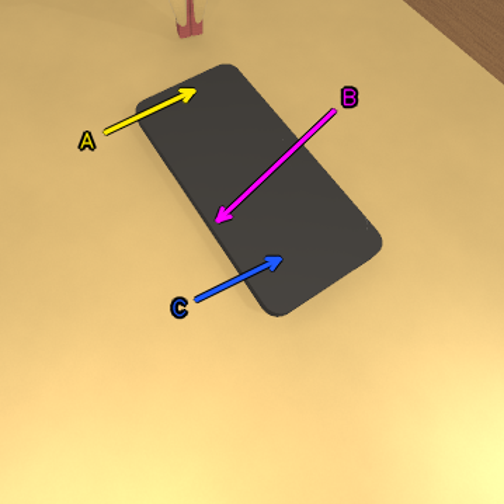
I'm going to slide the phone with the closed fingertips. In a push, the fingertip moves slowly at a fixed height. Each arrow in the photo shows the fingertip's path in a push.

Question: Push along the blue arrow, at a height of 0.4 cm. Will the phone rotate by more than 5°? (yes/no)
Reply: yes
